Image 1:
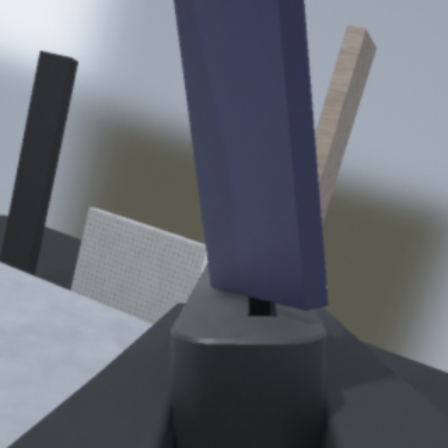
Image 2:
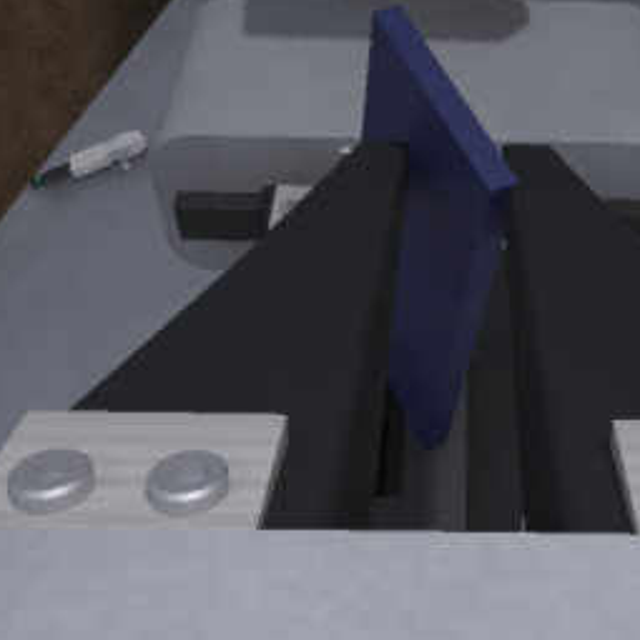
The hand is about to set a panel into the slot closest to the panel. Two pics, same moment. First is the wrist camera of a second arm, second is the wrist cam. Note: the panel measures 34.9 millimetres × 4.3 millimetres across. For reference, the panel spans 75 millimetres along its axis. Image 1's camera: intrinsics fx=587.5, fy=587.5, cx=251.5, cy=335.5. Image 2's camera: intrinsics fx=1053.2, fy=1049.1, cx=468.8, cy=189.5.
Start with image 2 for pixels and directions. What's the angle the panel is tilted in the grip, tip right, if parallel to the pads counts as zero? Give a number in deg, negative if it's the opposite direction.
-7
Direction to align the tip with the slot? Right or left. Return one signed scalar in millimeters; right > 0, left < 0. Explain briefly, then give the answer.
Tip at (394, 369), slot at (392, 405)
Gap along the axis ≈ 1.5 mm
Pushed straight in, it lands at (394, 372)
Its miss has a component of 4.0 px right
Scale that way ≈ 5.37 px/mm
Offset = 4.0 / 5.37 = 0.7 mm
=> -0.7
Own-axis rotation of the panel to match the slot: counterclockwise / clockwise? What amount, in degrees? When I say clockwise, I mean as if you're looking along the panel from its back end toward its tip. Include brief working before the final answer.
Across its tip, its midline runs from (383, 373) to (404, 365)
Matched to the slot, that would run from (382, 368) to (405, 369)
So it's rolled about 28° counterclockwise
=> clockwise, 28°
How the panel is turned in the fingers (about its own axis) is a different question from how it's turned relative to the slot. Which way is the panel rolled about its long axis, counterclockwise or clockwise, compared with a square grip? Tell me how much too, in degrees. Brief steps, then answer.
Across its tip, its midline runs from (383, 373) to (404, 365)
Square in the fingers, that would run from (382, 368) to (405, 369)
So it's rolled about 28° counterclockwise
=> counterclockwise, 28°
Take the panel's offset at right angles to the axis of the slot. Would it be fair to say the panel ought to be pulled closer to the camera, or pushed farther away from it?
pulled
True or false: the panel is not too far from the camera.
False
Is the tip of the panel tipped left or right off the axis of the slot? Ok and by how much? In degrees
left, 7°
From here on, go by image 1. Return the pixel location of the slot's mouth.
(260, 296)
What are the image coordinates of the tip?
(261, 295)
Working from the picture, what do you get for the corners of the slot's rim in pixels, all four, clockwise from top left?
(248, 281), (270, 281), (277, 316), (248, 316)
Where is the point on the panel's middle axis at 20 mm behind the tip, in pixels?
(249, 180)
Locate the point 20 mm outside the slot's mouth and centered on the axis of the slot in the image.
(262, 188)
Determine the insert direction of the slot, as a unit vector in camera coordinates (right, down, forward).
[-0.01, 0.97, 0.25]
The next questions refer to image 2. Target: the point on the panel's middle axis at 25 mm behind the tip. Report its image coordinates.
(406, 296)
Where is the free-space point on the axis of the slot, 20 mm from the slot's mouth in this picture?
(388, 351)
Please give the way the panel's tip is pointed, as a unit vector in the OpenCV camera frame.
[-0.14, 0.62, 0.77]
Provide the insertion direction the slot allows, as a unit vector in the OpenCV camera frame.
[-0.02, 0.62, 0.78]
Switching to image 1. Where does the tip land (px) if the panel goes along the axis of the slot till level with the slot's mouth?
(261, 303)
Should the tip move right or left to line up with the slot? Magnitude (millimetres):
left, 0.2 mm
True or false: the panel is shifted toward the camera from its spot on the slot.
True
